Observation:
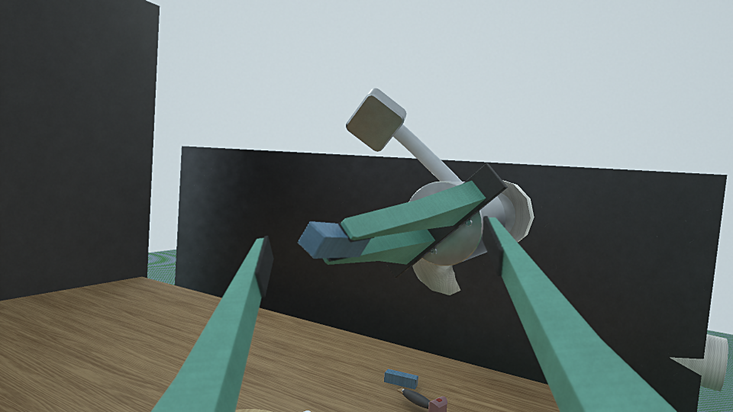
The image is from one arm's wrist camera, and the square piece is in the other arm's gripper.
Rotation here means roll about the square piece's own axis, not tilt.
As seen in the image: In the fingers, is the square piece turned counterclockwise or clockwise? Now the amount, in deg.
Counterclockwise, 17°

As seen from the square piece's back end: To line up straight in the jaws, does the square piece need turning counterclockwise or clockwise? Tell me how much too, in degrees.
Counterclockwise, 17°
